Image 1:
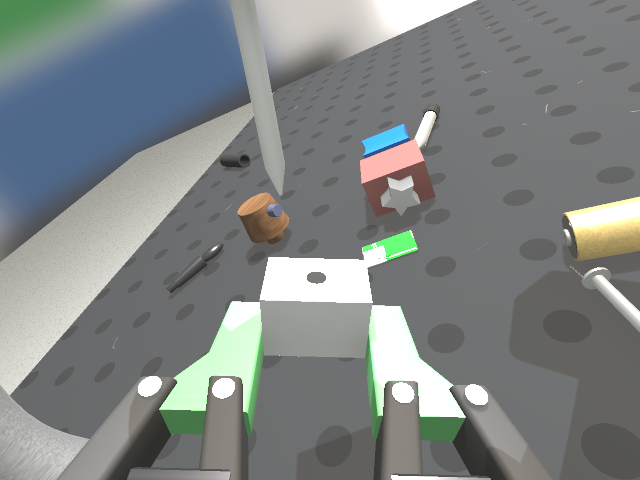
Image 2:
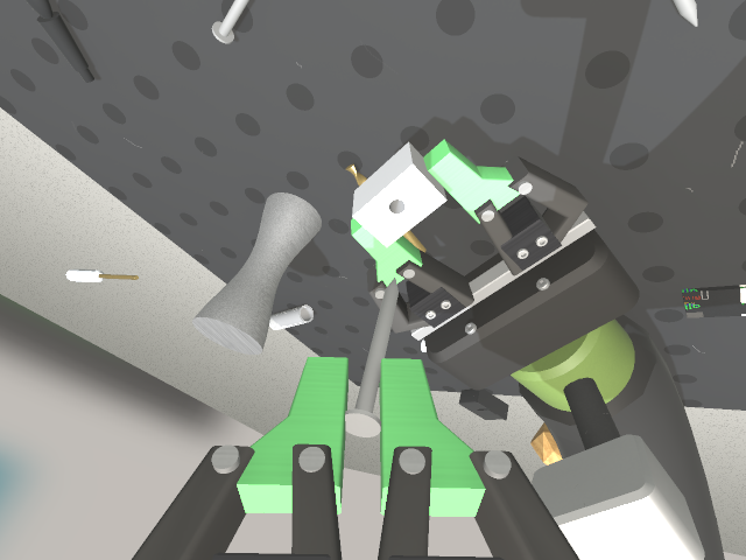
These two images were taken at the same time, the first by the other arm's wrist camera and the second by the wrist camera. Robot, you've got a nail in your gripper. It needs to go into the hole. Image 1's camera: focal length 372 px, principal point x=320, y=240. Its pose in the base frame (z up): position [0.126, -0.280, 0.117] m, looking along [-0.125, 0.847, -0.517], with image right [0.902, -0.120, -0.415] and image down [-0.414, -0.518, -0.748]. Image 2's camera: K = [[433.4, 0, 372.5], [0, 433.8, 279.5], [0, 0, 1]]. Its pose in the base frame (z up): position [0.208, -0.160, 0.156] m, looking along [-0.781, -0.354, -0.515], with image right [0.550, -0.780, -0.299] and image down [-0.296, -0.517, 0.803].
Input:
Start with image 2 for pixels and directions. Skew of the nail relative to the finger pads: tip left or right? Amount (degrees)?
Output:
Right, 10°
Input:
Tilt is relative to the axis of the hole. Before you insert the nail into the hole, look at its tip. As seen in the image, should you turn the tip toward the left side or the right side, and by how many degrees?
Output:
The left side, 11 degrees
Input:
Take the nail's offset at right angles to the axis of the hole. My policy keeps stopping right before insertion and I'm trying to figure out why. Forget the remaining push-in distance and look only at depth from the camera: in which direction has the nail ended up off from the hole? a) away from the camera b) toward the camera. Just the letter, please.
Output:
a
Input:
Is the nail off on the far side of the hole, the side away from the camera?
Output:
Yes
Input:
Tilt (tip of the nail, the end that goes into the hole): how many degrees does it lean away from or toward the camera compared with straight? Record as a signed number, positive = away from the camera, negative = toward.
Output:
-2°
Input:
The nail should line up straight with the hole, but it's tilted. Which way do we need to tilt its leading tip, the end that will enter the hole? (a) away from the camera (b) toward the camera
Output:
a
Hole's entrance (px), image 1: x=316, y=275
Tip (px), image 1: x=280, y=194
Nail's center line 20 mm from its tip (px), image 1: x=260, y=90
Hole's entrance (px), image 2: x=397, y=208
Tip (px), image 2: x=394, y=278
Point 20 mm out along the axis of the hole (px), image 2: x=400, y=240
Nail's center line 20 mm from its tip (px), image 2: x=383, y=327
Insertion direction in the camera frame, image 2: [0.00, -0.61, 0.80]
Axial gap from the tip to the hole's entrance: 0.0252 m
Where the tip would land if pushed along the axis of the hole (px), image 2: x=392, y=233
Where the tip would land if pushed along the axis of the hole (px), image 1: x=283, y=289
